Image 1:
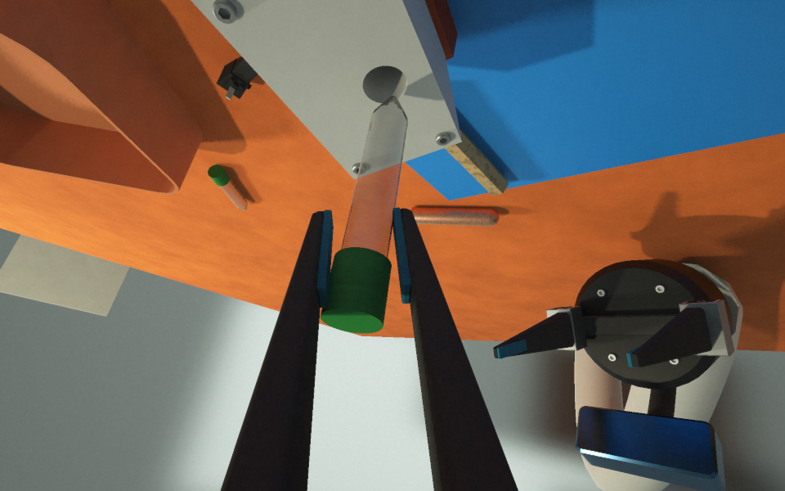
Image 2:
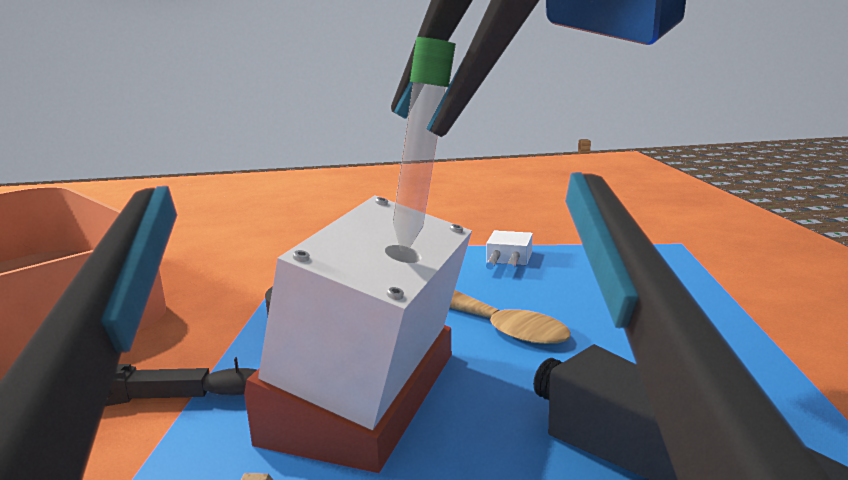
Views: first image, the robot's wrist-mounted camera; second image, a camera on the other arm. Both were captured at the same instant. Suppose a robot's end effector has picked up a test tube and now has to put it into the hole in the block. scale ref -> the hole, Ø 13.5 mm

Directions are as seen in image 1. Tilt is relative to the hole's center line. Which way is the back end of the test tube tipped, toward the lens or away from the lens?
Toward the lens

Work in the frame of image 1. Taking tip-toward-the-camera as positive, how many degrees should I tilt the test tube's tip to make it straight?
5 degrees

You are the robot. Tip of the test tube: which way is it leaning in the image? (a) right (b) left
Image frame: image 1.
a

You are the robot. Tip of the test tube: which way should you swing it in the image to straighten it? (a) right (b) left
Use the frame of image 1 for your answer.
b

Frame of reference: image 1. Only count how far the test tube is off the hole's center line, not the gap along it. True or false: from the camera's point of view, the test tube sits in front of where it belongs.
False

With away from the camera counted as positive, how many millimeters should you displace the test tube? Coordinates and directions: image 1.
-3 mm

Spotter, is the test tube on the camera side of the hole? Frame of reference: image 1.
No

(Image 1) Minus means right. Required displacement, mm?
2 mm
